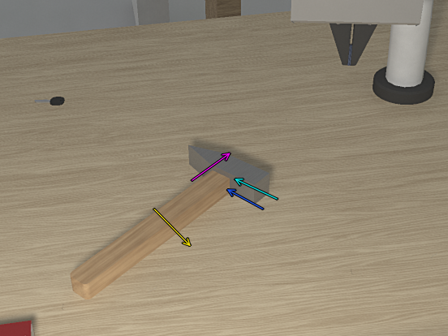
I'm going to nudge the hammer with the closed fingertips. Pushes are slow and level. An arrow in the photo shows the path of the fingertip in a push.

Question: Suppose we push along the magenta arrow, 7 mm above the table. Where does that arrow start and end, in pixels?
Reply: From (191, 180) to (229, 153)

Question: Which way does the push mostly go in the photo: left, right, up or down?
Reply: right

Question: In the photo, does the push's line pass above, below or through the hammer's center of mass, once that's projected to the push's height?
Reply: Above it

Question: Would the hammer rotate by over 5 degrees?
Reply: Yes.
